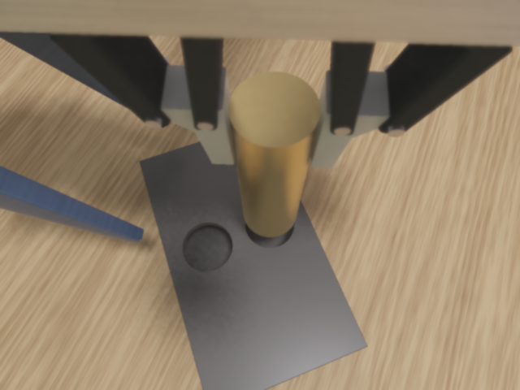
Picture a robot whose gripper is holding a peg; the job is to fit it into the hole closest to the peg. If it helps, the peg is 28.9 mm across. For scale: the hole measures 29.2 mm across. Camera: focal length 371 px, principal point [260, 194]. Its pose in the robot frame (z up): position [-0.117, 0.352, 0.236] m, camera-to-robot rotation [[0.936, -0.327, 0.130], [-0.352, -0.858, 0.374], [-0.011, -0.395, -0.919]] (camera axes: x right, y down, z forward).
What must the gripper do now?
It's lined up and straight, so push it straight in.
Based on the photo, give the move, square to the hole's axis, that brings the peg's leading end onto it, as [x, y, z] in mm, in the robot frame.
[0.0, -0.1, 0.0]
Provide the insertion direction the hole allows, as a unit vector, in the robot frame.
[0.00, 0.00, -1.00]
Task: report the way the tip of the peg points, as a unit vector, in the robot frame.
[0.00, 0.00, -1.00]
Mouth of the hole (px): [269, 223]
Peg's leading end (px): [270, 211]
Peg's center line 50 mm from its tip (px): [271, 169]
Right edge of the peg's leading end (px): [296, 212]
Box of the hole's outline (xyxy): [245, 201, 294, 247]
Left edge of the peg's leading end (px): [243, 210]
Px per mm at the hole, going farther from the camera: 1.6
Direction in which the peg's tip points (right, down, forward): [0.01, 0.40, 0.92]
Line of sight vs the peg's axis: 21 degrees
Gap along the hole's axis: 20.4 mm
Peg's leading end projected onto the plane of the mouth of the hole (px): [269, 223]
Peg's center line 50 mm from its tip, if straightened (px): [271, 169]
